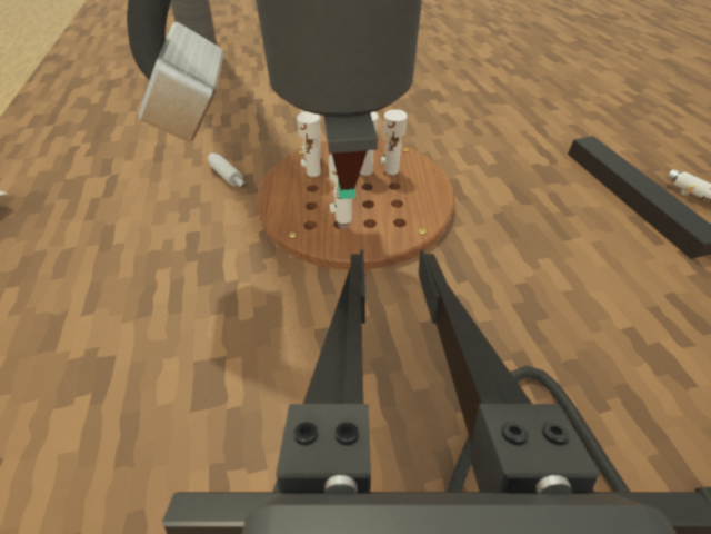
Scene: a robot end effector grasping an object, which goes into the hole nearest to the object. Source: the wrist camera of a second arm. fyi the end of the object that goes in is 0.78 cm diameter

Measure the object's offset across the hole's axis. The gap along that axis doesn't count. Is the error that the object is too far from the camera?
No
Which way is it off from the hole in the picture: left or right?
Right
